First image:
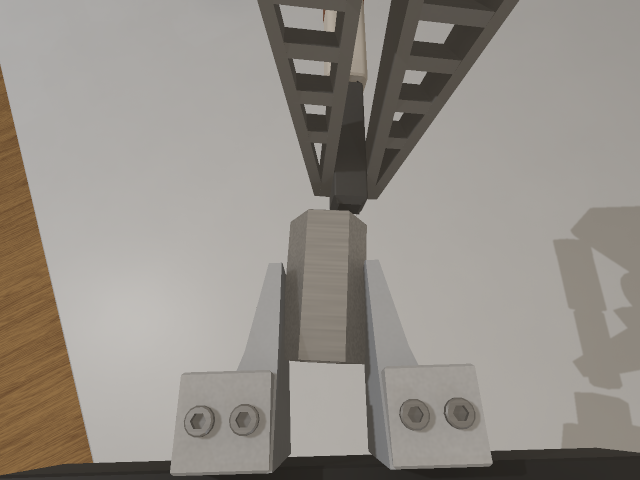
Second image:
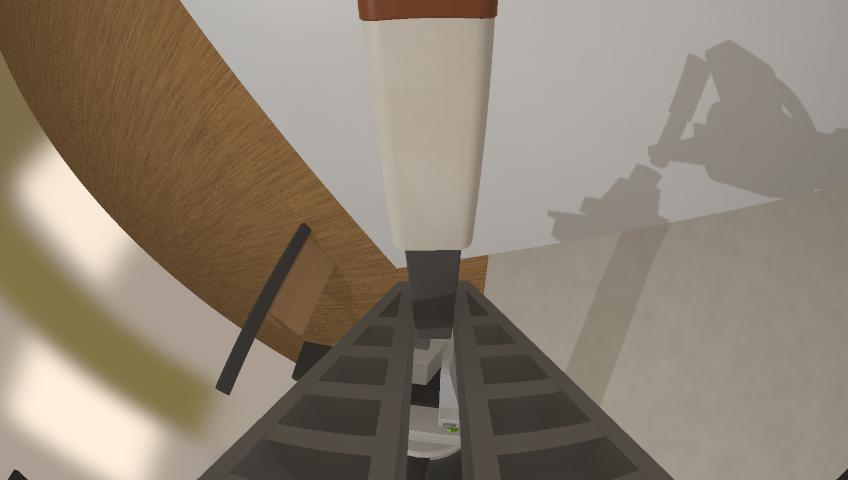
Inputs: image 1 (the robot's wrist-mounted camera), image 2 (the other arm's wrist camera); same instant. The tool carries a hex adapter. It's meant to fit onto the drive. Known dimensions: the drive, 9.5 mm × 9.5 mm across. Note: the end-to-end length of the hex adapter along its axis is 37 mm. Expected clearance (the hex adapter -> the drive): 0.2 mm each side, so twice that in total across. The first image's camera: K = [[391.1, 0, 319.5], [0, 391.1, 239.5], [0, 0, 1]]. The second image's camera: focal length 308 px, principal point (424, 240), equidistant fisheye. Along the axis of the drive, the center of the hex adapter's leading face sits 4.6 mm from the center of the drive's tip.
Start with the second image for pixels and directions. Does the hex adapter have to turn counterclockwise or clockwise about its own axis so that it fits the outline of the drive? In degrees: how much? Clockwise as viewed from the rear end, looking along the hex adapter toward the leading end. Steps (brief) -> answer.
Across its leading end, its midline runs from (382, 327) to (447, 336)
Matched to the drive, that would run from (382, 331) to (447, 332)
So it's rolled about 8° counterclockwise
Answer: Clockwise, 8°
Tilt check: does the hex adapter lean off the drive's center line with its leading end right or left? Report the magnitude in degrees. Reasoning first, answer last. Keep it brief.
Leading end at (414, 332)
30 mm back along its center line: (416, 358)
If it were straight, that would be at (419, 361)
The difference has a component of 3.0 px left
At about 2.59 px/mm, that's 3.0 / 2.59 = 1.2 mm
Its rear end leans asin(1.2 / 30) = 2° that way, so its leading end points right
Answer: Right, 2°
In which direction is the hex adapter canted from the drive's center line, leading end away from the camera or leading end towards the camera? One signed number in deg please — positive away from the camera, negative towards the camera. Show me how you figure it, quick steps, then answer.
Leading end at (414, 332)
30 mm back along its center line: (416, 358)
If it were straight, that would be at (419, 361)
The difference has a component of 3.8 px away from the camera
At about 2.41 px/mm, that's 3.8 / 2.41 = 1.6 mm
Its rear end leans asin(1.6 / 30) = 3° that way, so its leading end points towards the camera
Answer: -3
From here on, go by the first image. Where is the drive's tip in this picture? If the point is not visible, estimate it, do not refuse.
(348, 209)
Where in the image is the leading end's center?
(328, 222)
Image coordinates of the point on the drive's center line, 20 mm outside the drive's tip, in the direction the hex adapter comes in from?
(350, 277)
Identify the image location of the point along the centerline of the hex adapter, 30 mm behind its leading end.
(323, 334)
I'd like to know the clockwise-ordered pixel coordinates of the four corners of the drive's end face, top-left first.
(336, 201), (365, 203), (359, 215), (332, 214)
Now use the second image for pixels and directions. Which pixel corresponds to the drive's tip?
(433, 325)
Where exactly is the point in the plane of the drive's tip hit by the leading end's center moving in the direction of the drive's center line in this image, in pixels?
(414, 326)
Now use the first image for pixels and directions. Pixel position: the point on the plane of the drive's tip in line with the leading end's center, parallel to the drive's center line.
(328, 207)
